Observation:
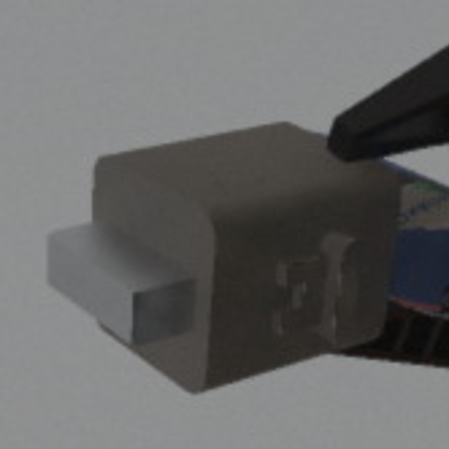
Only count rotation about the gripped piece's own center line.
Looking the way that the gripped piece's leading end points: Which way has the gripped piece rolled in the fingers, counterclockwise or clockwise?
clockwise
